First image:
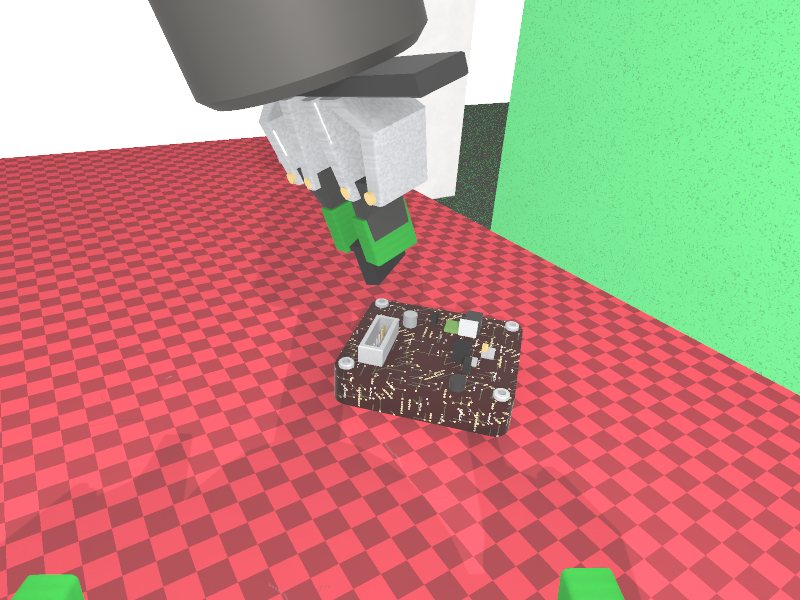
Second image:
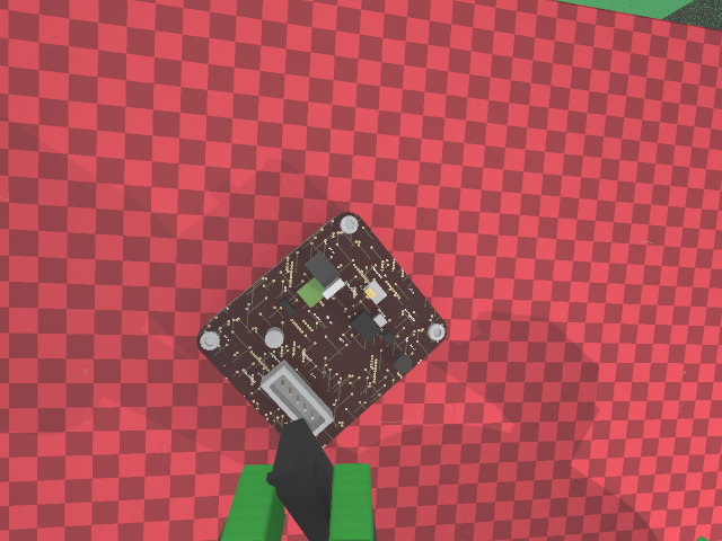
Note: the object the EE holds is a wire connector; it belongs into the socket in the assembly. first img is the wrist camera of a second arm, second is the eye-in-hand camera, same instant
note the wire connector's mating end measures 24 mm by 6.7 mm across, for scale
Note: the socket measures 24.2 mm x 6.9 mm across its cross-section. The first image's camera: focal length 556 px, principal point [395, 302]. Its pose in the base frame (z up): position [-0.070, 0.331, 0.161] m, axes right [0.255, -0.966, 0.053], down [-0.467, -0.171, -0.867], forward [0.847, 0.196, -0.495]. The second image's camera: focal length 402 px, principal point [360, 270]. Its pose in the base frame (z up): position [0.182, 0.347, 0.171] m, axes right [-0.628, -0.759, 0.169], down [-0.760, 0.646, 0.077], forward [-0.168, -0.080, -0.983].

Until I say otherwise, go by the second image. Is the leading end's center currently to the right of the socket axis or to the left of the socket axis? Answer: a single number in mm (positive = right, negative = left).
+3
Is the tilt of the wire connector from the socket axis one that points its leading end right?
yes
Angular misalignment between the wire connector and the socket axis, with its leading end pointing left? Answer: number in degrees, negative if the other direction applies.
-9
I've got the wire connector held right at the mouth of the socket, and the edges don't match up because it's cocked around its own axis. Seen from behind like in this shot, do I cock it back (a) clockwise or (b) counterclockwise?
b
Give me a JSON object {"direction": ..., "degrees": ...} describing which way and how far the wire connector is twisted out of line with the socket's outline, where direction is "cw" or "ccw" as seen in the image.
{"direction": "cw", "degrees": 15}
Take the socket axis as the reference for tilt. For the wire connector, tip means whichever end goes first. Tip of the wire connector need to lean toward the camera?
No
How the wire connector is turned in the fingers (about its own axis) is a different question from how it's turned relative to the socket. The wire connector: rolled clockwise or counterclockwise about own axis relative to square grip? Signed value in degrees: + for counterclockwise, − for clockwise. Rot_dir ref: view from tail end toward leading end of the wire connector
+23
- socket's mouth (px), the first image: [379, 331]
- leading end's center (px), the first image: [386, 269]
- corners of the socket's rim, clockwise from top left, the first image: [379, 316], [394, 319], [379, 347], [364, 344]
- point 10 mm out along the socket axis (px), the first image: [380, 312]
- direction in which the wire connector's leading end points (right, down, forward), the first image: [0.28, 0.81, 0.52]
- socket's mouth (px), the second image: [297, 403]
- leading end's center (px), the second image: [311, 450]
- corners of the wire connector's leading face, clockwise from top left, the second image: [281, 424], [303, 416], [339, 475], [318, 481]
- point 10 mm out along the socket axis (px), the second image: [298, 415]
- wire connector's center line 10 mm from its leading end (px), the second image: [307, 480]
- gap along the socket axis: 33 mm
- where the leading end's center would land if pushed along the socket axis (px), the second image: [307, 404]
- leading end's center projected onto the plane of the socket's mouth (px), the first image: [383, 335]
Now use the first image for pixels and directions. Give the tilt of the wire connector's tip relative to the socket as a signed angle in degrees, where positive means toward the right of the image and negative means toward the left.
+19°
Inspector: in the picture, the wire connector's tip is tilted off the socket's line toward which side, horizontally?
Right
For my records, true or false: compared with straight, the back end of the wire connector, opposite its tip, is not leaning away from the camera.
True
